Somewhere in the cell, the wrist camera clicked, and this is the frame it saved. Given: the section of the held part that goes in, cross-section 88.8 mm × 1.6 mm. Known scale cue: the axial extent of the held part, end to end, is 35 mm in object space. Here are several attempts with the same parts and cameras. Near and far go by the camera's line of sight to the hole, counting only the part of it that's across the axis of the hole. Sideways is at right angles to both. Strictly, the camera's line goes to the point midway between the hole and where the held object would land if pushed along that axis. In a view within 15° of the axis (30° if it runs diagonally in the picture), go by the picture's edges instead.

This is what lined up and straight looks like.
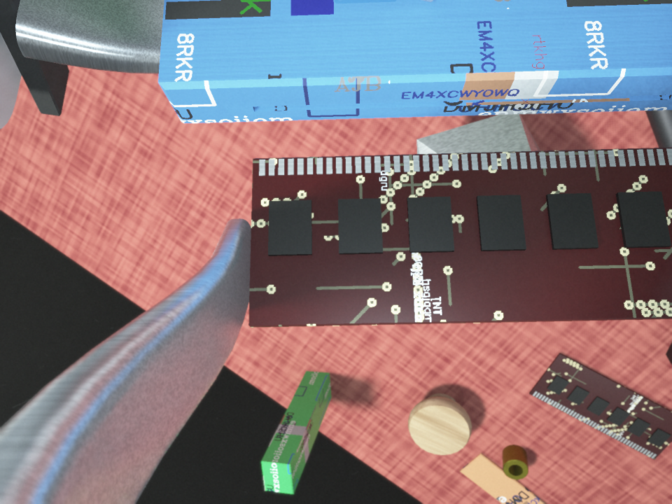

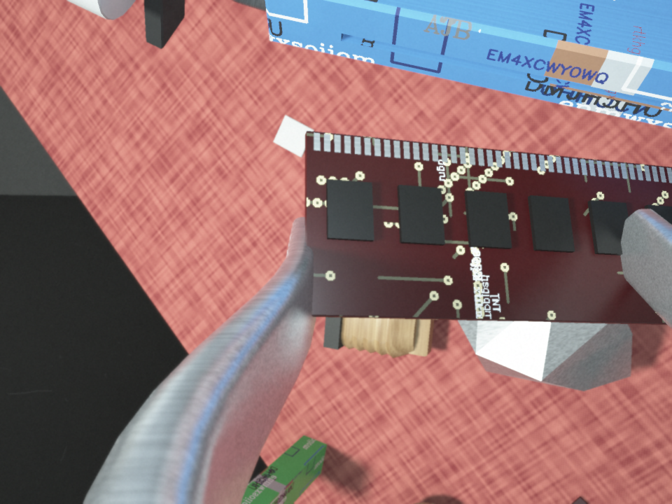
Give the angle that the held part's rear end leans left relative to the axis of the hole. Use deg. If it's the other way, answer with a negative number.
-15

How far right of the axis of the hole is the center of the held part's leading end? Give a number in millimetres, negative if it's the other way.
-3

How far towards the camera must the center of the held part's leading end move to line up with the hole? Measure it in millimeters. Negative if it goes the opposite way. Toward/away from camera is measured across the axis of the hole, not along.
+6
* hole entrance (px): (545, 80)

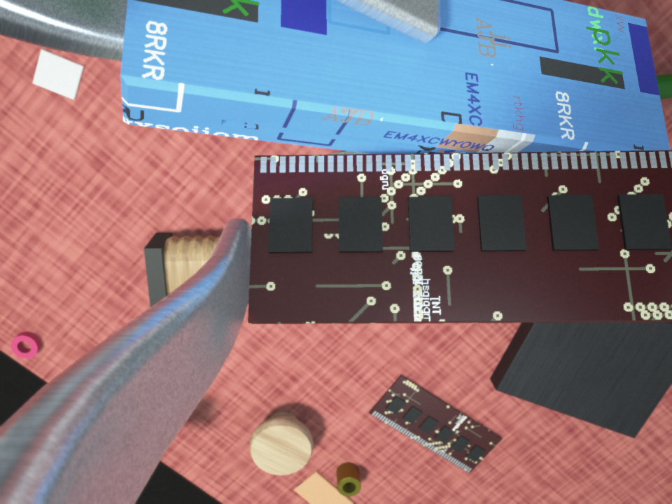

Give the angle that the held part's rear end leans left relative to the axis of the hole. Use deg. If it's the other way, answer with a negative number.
+1

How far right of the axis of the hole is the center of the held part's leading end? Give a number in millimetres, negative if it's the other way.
+6
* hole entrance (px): (435, 149)

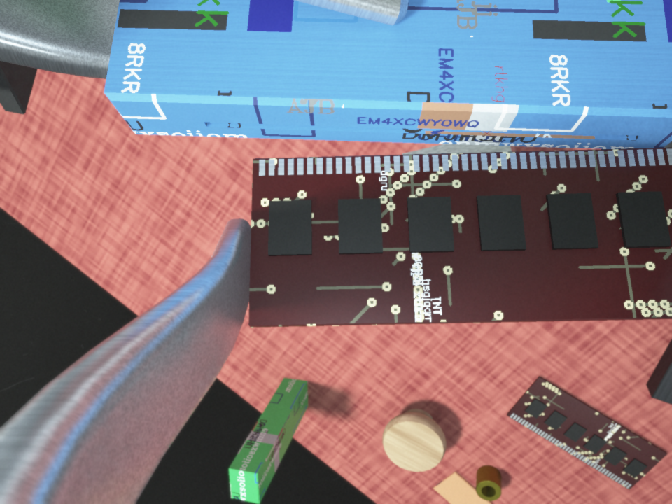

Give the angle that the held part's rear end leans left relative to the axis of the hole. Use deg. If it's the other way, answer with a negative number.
-3

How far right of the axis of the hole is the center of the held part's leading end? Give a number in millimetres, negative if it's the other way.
+9

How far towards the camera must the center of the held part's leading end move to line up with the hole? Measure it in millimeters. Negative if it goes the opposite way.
+4
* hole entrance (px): (419, 131)

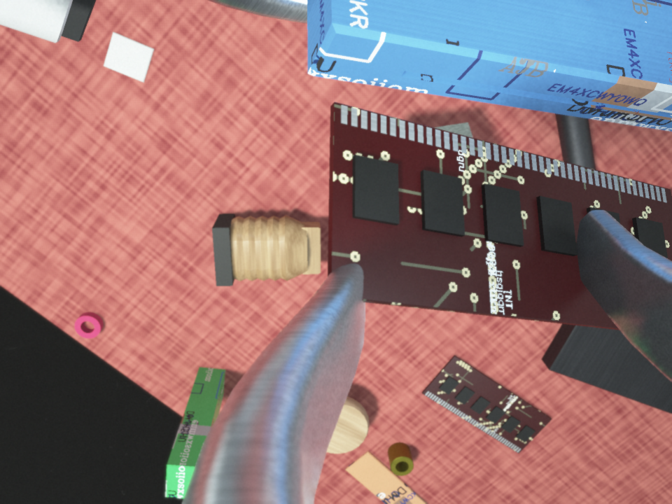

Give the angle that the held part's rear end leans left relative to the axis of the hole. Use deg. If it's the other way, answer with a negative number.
+1

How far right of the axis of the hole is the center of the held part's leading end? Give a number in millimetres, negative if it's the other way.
-14

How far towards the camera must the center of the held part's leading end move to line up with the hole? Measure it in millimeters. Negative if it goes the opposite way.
-9
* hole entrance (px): (589, 104)

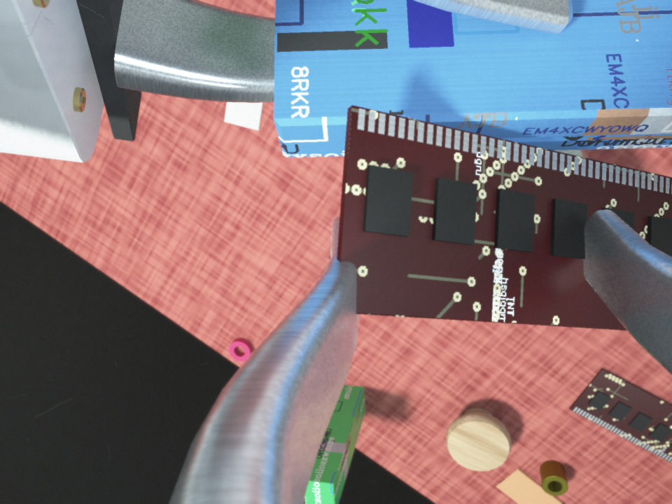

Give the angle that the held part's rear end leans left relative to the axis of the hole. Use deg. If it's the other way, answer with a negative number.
+9

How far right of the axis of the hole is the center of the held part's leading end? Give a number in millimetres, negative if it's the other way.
-7

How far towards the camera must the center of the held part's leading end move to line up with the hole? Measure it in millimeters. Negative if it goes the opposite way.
-4
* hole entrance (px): (582, 138)

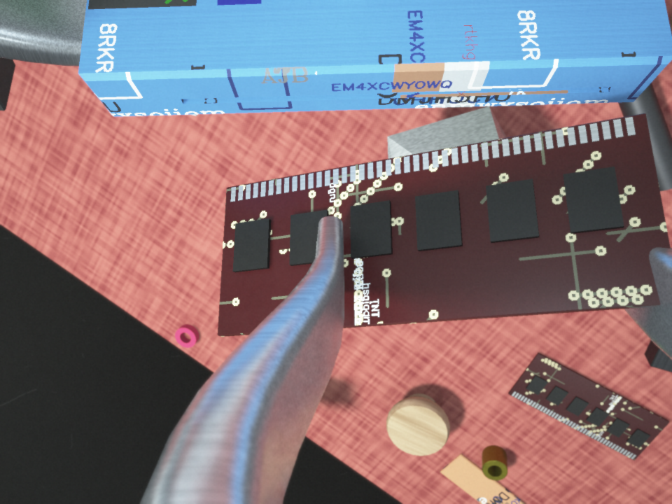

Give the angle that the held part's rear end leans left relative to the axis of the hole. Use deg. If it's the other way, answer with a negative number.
+1

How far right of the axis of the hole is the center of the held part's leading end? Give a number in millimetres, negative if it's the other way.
+2

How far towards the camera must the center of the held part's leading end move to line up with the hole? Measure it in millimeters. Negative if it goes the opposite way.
+5
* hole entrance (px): (394, 95)

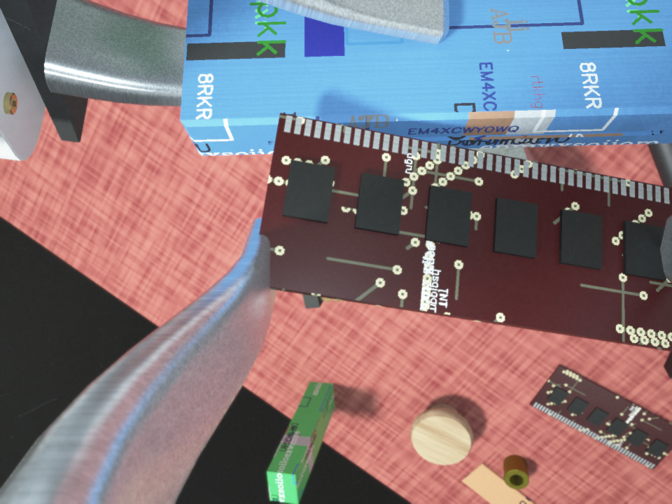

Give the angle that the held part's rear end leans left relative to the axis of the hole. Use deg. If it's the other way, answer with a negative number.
+8

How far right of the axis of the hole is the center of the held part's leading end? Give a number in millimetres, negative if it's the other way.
+5

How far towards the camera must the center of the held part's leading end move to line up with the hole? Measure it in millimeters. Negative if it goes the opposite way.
-8
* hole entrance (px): (464, 138)
